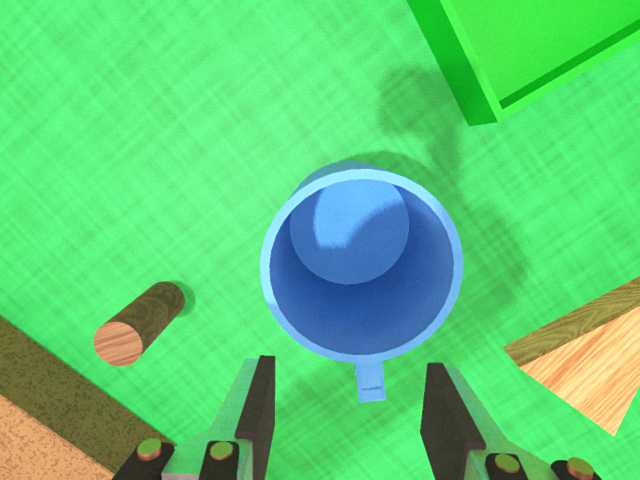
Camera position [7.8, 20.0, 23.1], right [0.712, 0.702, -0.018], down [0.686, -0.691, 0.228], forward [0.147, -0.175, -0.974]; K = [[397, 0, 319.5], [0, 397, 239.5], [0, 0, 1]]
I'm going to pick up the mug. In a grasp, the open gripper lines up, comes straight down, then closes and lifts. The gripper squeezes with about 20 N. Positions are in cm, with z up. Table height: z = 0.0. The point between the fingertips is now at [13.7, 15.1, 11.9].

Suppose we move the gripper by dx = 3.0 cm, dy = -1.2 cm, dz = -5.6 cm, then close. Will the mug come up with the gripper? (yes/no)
yes

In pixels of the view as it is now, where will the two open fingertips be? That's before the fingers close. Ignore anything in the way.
[319, 375] and [419, 379]

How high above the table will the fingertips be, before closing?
6.3 cm

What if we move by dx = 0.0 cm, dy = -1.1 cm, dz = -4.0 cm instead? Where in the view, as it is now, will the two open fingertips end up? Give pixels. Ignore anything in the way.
[270, 350] and [382, 355]

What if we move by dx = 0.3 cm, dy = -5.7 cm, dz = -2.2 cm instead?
[190, 452] and [308, 457]
